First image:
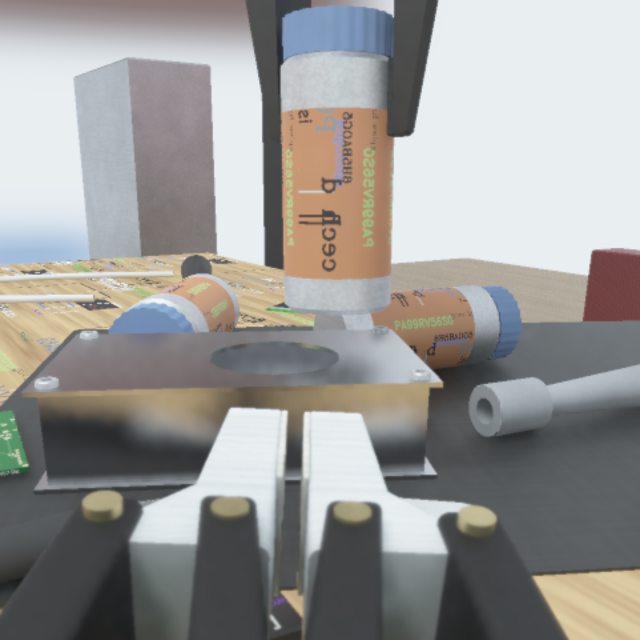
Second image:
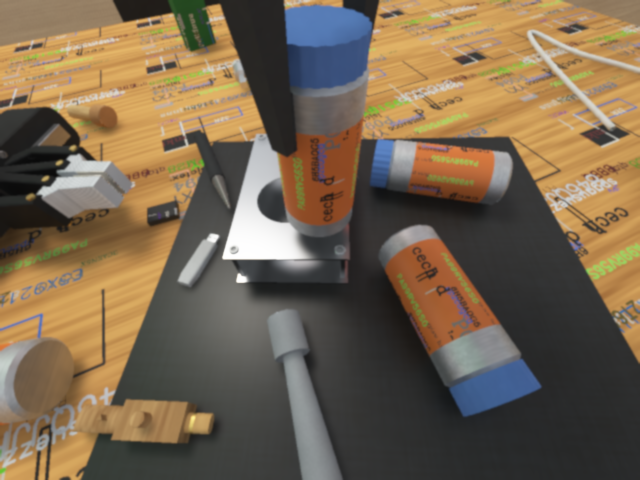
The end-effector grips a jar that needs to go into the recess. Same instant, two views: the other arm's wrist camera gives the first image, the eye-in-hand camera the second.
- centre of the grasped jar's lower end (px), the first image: (337, 307)
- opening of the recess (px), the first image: (274, 356)
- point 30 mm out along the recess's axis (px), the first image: (273, 264)
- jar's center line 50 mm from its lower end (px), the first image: (337, 159)
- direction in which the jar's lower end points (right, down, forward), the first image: [0.00, 0.96, 0.28]
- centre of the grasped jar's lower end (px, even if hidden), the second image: (319, 213)
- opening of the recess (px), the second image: (289, 197)
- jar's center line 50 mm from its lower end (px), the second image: (318, 138)
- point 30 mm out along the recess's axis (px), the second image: (282, 161)
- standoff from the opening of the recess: 12 mm
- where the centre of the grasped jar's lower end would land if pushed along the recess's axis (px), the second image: (319, 225)
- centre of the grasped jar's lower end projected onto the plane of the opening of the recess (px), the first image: (336, 340)
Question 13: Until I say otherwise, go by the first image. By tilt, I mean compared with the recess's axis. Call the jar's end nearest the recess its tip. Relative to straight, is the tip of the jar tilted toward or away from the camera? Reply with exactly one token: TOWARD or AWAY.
TOWARD
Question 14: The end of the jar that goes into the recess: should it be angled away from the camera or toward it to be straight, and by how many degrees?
Away from the camera, 2°
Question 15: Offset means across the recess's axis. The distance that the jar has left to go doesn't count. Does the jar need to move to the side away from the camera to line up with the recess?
No
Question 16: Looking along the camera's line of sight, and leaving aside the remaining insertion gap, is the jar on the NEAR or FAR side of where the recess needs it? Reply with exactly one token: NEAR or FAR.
FAR
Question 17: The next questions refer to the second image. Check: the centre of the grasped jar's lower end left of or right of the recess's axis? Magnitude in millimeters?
right, 17 mm
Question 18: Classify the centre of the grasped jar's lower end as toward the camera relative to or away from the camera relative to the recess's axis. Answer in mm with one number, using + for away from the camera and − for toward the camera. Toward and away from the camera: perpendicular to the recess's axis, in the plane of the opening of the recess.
-27
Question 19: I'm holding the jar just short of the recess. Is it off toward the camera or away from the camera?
It's off toward the camera.
